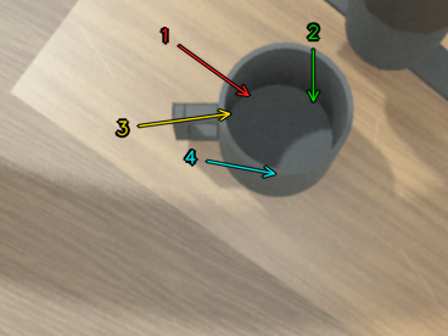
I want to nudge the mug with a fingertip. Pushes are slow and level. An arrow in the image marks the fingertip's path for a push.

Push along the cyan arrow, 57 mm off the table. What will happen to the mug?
It slides, and turns counterclockwise by about 30° (seen from above).
